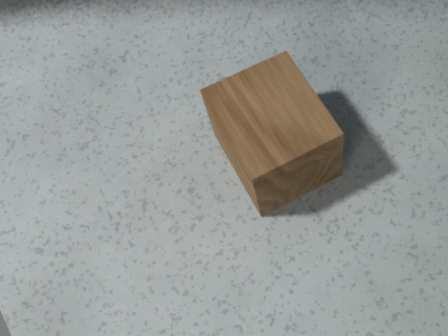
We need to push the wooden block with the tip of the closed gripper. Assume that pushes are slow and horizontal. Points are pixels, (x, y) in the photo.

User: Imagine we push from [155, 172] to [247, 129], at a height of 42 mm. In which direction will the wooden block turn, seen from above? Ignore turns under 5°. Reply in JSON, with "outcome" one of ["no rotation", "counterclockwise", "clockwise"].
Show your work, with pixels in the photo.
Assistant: In the photo, it goes mostly right.
The center of mass is at [273, 133]. Projected to the push's height, it's at [271, 116].
The push's line passes through the center of mass.
Pushing right, through the center of mass, slides it with almost no turn.
Answer: {"outcome": "no rotation"}
